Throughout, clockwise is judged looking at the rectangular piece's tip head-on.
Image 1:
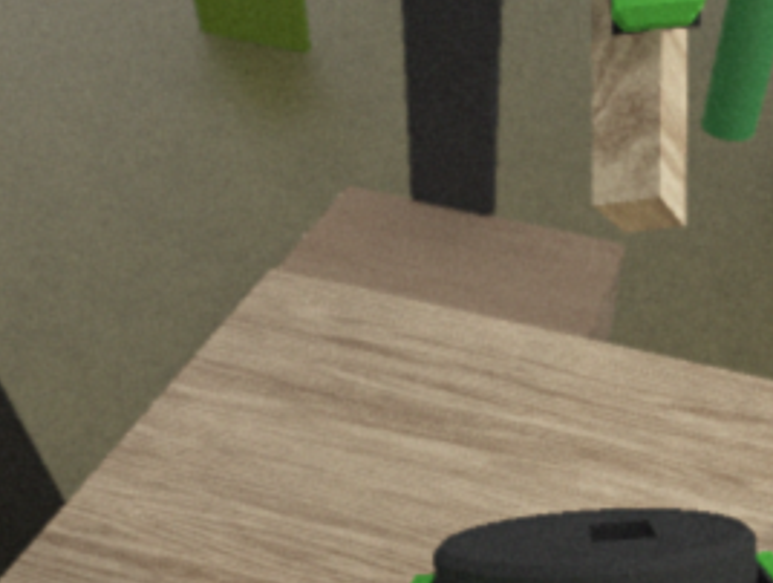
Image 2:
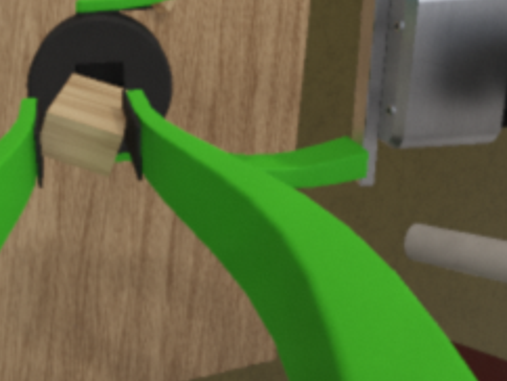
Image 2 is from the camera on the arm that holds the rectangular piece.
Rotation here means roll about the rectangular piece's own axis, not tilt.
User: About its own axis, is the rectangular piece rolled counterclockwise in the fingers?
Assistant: yes

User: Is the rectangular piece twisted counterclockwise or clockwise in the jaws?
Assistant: counterclockwise
